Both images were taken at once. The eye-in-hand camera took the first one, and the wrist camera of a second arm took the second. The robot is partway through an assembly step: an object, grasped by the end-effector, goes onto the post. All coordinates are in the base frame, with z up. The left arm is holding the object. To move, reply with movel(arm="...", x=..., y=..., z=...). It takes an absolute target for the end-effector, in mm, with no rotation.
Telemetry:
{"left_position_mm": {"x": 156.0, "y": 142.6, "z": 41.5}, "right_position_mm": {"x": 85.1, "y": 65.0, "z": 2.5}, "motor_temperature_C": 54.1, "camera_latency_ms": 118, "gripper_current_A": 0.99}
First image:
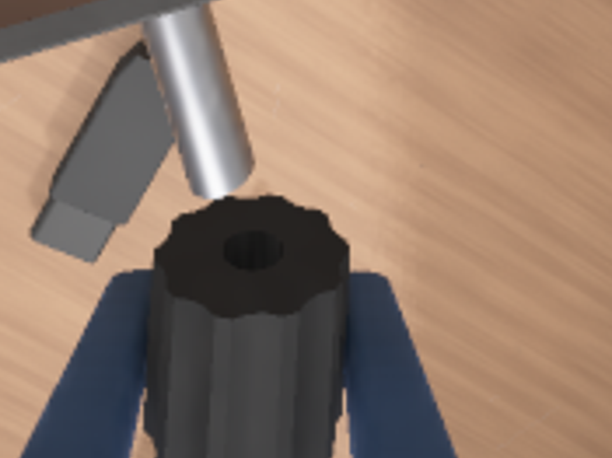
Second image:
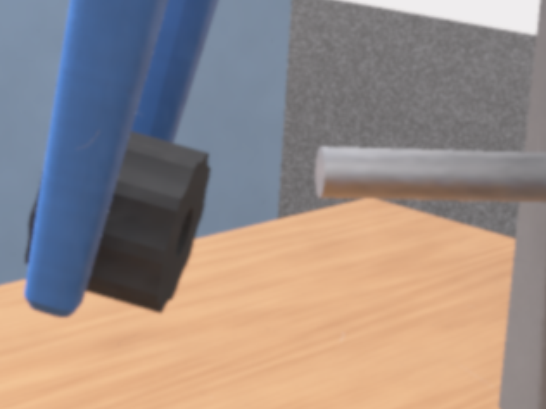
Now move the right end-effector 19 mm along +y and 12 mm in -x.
movel(arm="right", x=73.1, y=84.0, z=2.5)
